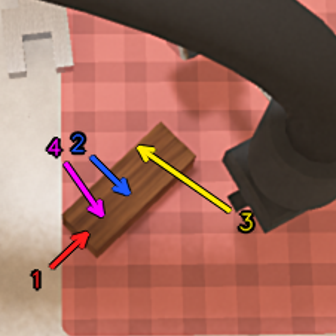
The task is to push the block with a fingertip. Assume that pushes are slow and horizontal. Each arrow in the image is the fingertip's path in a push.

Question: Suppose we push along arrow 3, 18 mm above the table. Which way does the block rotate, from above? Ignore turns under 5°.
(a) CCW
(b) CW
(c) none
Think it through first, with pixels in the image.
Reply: The push goes from (228, 210) to (139, 147).
In the image, it goes mostly left.
The center of mass is at (128, 190).
The push's line passes above the center of mass.
Pushing left, above the center of mass, turns it counterclockwise.
Answer: a
